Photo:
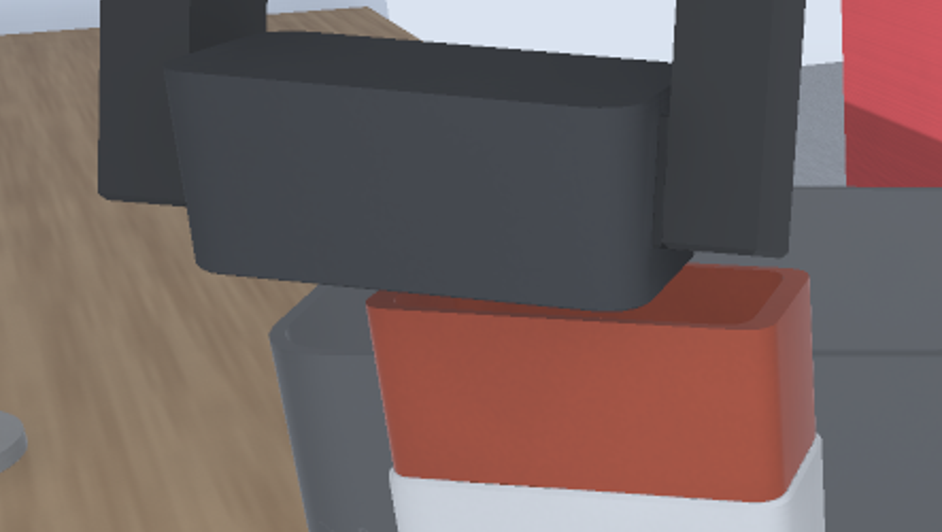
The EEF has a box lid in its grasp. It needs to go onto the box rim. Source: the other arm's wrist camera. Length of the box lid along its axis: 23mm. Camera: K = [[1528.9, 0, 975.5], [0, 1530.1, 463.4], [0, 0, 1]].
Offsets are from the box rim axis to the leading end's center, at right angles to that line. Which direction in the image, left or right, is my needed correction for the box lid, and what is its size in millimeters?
Right, 15.7 mm
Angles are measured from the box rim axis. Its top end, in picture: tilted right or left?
right
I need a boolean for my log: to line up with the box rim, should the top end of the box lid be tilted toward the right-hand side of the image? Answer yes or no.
no
